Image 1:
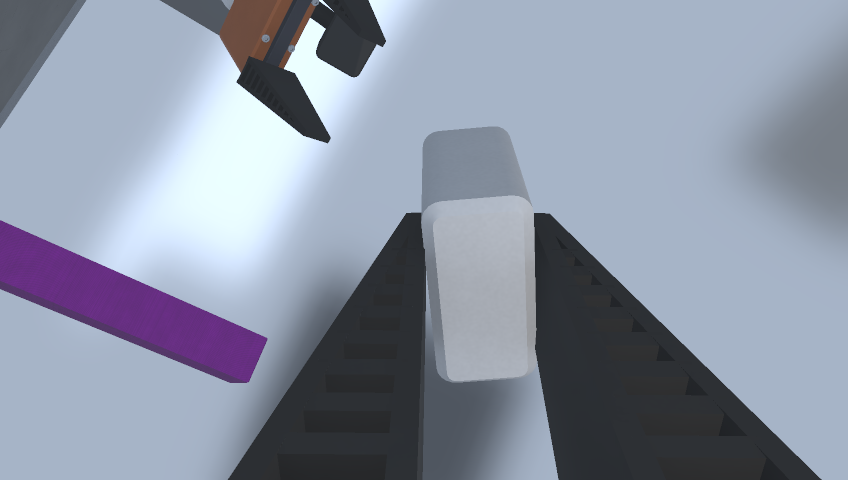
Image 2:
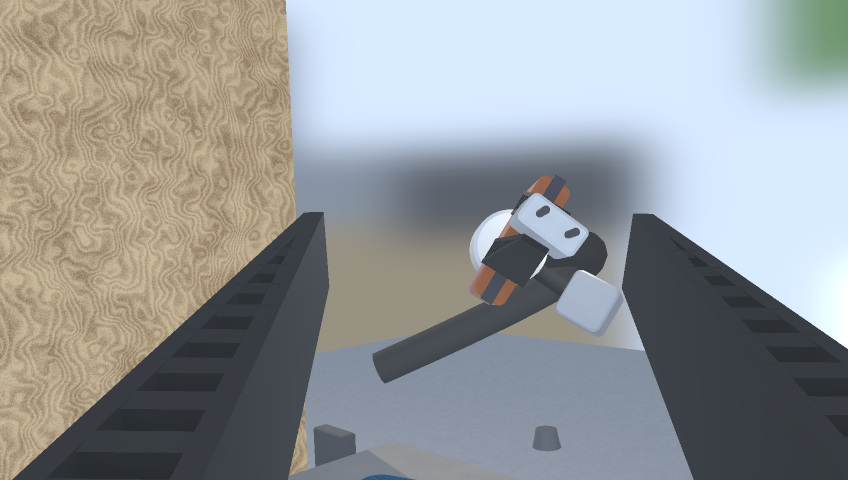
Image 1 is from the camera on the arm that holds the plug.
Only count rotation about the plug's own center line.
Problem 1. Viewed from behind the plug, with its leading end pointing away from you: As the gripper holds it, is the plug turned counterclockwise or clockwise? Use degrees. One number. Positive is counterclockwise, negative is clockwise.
+5
